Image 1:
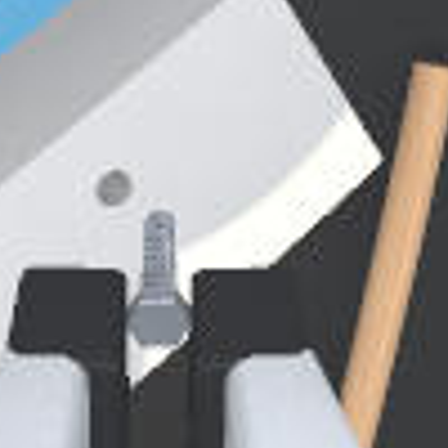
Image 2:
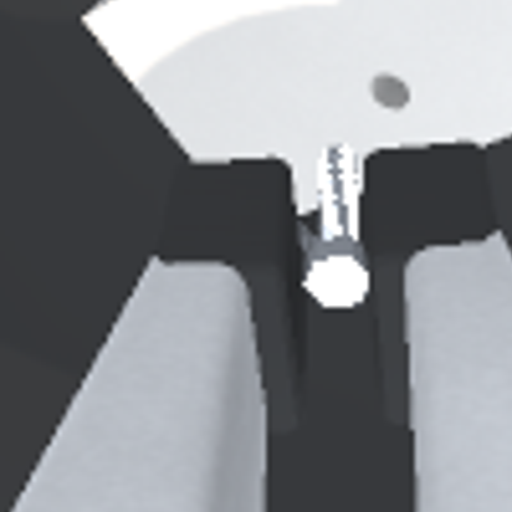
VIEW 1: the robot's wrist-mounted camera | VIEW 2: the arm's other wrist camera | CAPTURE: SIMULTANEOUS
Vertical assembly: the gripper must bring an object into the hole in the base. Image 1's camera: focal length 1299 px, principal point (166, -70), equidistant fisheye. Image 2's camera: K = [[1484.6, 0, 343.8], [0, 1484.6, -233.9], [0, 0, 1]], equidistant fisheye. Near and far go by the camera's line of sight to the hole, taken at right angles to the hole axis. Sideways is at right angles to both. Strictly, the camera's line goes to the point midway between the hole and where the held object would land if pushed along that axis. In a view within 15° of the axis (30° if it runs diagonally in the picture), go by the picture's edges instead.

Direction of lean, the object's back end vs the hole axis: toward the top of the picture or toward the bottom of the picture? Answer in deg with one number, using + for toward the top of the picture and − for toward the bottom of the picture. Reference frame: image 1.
-8
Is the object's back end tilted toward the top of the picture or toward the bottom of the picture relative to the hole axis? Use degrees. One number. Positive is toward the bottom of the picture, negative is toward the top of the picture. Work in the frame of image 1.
+8
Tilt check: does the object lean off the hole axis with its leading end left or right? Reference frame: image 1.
right
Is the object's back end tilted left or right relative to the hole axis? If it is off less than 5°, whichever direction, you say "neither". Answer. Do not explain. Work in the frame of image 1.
left
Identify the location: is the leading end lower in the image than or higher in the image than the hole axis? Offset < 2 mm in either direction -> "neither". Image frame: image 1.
neither
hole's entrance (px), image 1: (114, 189)
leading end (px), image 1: (159, 223)
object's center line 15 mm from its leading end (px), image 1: (158, 306)
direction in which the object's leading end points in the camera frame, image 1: [0.00, -0.25, 0.97]
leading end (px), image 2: (339, 160)
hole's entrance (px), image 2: (390, 91)
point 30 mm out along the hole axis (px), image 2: (229, 315)
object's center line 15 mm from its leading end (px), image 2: (338, 259)
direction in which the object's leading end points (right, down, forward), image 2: [0.00, -0.25, 0.97]
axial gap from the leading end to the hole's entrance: 11 mm
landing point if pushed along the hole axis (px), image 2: (389, 89)
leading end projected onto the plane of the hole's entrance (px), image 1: (114, 191)
